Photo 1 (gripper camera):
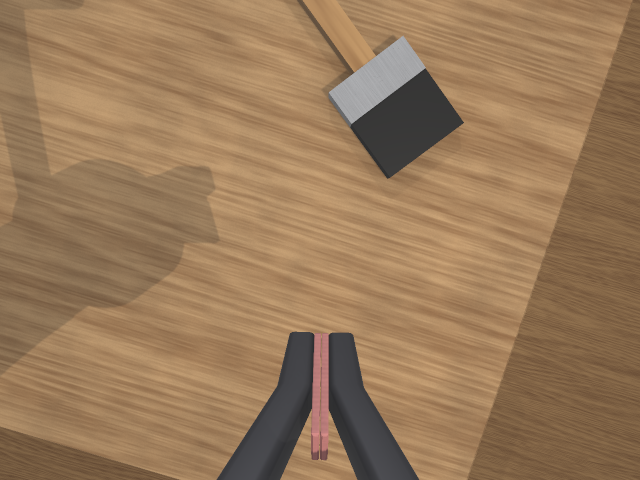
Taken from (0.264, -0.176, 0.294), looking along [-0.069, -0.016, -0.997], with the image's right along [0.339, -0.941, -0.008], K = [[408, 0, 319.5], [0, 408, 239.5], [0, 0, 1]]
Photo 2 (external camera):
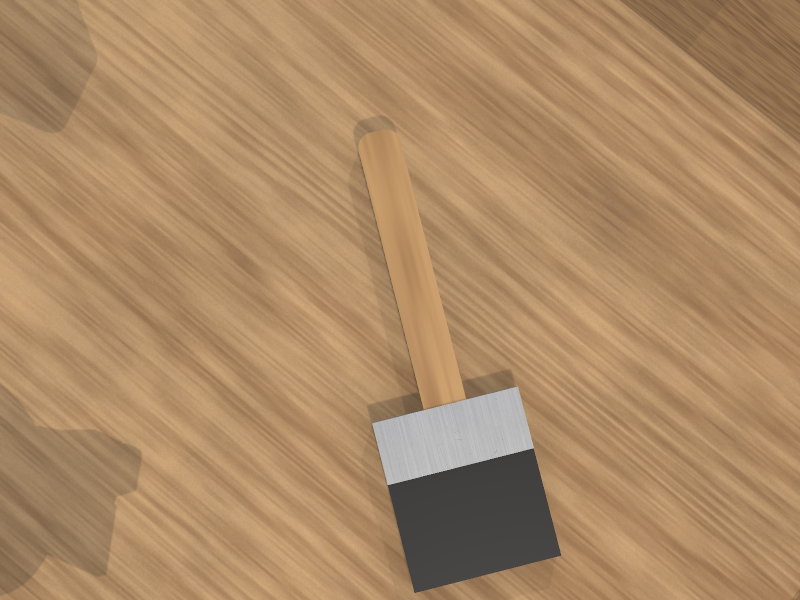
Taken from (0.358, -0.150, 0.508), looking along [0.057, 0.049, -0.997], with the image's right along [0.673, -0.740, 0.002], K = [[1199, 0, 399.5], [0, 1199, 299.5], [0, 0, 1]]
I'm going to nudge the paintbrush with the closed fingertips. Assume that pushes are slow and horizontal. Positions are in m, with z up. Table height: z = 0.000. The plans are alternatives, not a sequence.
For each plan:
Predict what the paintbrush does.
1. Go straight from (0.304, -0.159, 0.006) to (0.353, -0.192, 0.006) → It slides, and turns counterclockwise by about 20° (seen from above).
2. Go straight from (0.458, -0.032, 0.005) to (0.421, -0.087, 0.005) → It slides along with almost no turn.
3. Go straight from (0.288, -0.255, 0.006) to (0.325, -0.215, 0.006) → It slides along with almost no turn.
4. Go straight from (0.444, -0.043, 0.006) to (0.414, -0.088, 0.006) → It slides along with almost no turn.
